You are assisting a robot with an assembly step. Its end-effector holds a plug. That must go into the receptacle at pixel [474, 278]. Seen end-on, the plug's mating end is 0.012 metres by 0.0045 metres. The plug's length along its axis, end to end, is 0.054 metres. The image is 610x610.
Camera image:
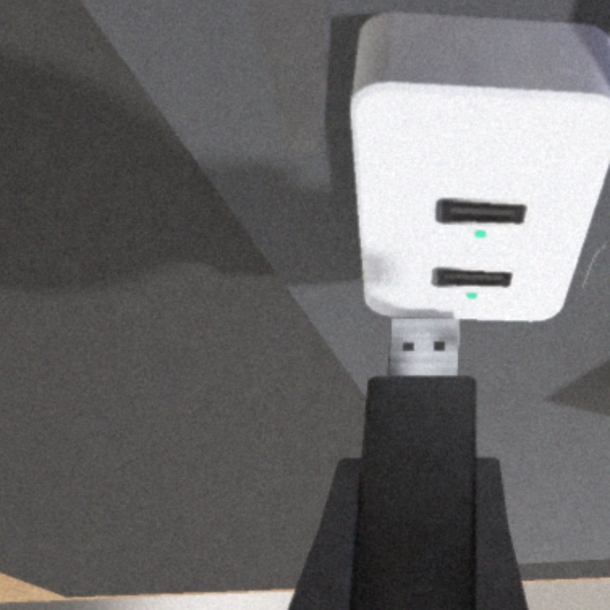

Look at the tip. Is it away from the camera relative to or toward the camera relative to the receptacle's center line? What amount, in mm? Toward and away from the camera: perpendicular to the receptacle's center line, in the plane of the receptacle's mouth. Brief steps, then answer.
Tip at [425, 323], receptacle at [474, 278]
Gap along the axis ≈ 1.4 mm
Pushed straight in, it lands at [426, 316]
Its miss has a component of 38.7 px away from the camera
Scale that way ≈ 2.86 px/mm
Offset = 38.7 / 2.86 = 13.5 mm
=> 13.5 mm away
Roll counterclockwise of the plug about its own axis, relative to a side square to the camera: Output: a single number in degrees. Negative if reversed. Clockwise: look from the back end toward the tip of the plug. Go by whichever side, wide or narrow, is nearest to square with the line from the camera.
4
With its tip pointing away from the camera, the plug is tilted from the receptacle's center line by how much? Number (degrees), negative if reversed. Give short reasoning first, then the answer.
Tip at [425, 323]
30 mm back along its center line: [419, 492]
If it were straight, that would be at [419, 492]
The difference has a component of 0.0 px toward the camera
At about 1.91 px/mm, that's 0.0 / 1.91 = 0.0 mm
Its back end leans asin(0.0 / 30) = 0° that way
=> 0
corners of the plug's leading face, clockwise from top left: [391, 317], [459, 317], [459, 329], [393, 329]
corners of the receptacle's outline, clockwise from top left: [436, 268], [514, 271], [510, 287], [435, 285]
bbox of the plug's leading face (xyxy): [391, 317, 459, 329]
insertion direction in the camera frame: [-0.02, -0.82, 0.58]
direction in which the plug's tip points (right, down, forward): [-0.02, -0.82, 0.58]
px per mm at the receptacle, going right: 6.0
